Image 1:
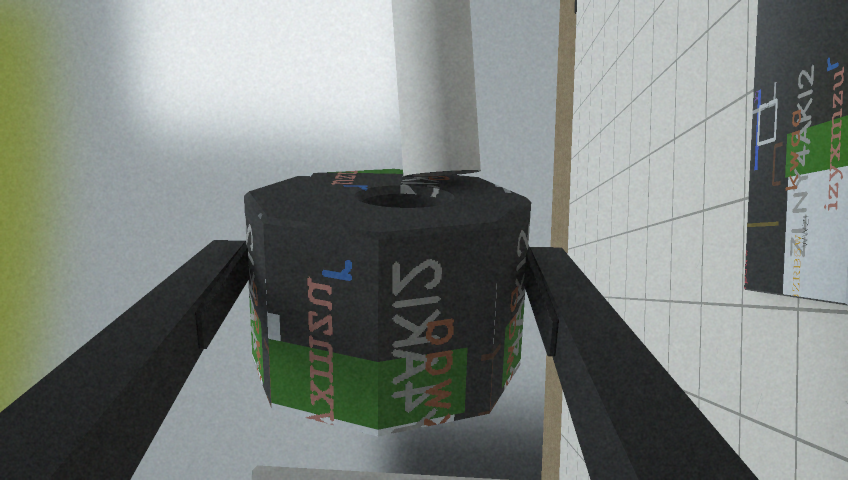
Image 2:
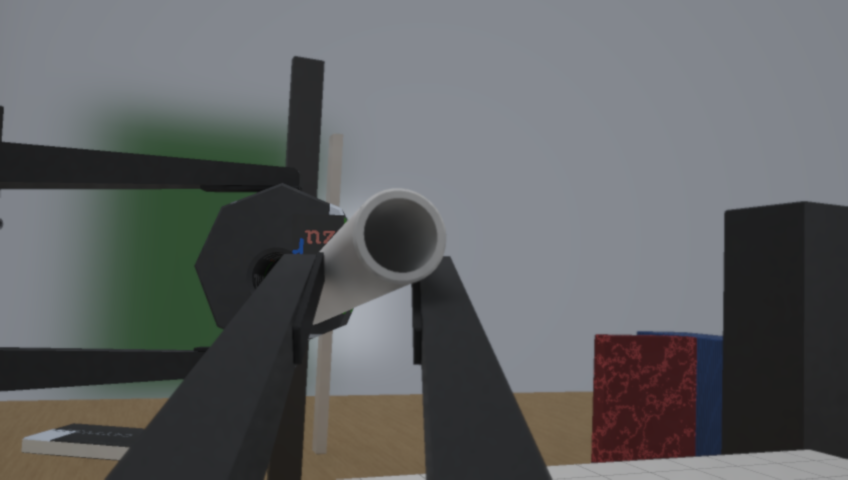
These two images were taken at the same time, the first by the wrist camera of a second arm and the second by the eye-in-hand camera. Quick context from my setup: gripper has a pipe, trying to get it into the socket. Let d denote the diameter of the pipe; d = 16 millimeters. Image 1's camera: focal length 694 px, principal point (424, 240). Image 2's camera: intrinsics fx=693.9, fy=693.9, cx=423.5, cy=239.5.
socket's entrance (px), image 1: (404, 195)
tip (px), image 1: (442, 173)
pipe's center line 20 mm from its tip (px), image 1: (435, 76)
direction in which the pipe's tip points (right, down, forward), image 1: [0.07, 1.00, 0.03]
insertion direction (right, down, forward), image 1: [-0.02, 0.96, 0.28]
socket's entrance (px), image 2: (276, 276)
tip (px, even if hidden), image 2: (309, 300)
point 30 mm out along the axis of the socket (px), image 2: (257, 272)
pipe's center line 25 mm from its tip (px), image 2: (320, 292)
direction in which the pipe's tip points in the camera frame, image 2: [-0.29, 0.17, 0.94]
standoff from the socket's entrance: 0.002 m
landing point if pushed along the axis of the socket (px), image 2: (310, 300)
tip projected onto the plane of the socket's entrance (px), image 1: (441, 184)

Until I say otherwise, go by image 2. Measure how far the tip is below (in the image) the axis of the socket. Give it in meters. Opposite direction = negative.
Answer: 0.008

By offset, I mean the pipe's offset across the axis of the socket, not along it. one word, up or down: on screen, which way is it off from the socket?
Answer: down

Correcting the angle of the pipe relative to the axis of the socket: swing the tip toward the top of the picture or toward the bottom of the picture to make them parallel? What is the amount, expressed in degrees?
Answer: up, 5 deg

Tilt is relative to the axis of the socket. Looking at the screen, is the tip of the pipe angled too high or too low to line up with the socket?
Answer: Too low

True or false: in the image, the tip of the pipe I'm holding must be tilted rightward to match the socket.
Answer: True

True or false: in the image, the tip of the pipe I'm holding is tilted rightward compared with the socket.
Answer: False
